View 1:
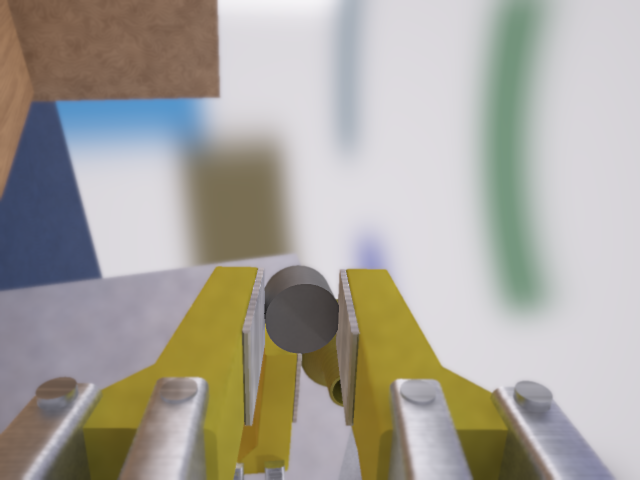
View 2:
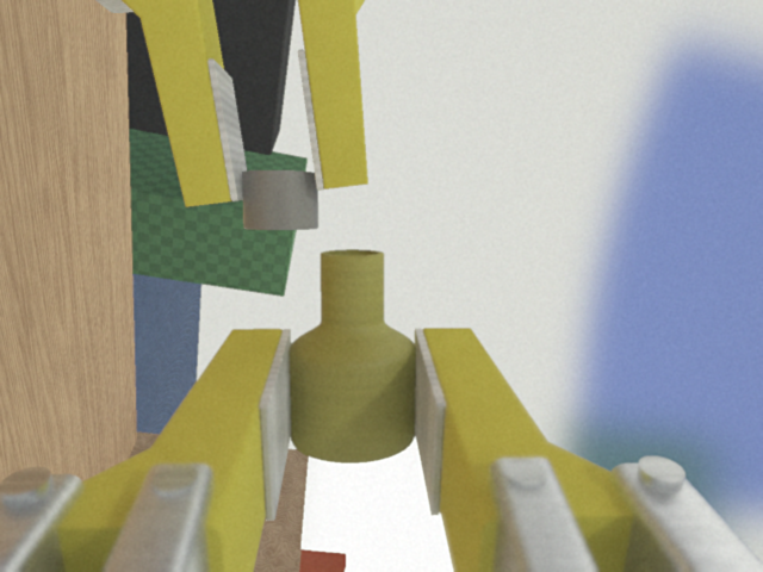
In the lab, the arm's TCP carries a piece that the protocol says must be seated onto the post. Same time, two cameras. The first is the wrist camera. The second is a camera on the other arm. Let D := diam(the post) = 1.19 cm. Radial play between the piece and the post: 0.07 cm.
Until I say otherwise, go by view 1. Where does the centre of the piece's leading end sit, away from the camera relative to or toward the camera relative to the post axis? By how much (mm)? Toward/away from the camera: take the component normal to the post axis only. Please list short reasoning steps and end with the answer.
View 1: leading end at [296, 297], post at [349, 390]
View 2: leading end at [281, 228], post at [352, 252]
Let g be the gap along the axis, d the offset away from view 1's camera, and s the offset to the right in view 1
s ≈ -6.1 mm
In view 1 it looks -25.5 mm out along the axis: 0.62 g + 0.78 d + 0.03 s = -25.5
In view 2 it looks 5.6 mm out along the axis: 0.99 g - 0.11 d + 0.04 s = 5.6
Solving: g = 2.1 mm, d = -34.1 mm
Answer: Toward, 34.1 mm
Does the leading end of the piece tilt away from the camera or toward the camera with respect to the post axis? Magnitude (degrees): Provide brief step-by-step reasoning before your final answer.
If it were straight, the piece would be seen about 26° from end-on
It's seen about 24° from end-on
Its tail end leans 26 - 24 = 2° toward the camera, so its leading end points away from the camera
Answer: Away, 2°
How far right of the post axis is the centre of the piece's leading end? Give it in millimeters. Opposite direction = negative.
-6.1
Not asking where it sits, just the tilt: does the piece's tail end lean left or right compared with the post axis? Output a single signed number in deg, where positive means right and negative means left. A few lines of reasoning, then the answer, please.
Leading end at [296, 297]
10 mm back along its center line: [301, 313]
If it were straight, that would be at [301, 315]
The difference has a component of 0.8 px right
At about 4.29 px/mm, that's 0.8 / 4.29 = 0.2 mm
Its tail end leans asin(0.2 / 10) = 1° that way, so its leading end points left
Answer: 1
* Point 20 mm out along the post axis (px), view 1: [366, 441]
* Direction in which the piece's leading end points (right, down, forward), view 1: [-0.16, -0.28, 0.95]
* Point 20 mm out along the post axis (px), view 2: [351, 140]
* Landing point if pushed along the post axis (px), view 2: [281, 237]
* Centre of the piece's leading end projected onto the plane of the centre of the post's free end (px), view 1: [296, 293]
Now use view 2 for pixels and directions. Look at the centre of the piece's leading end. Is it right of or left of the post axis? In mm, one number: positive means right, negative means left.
-14.4
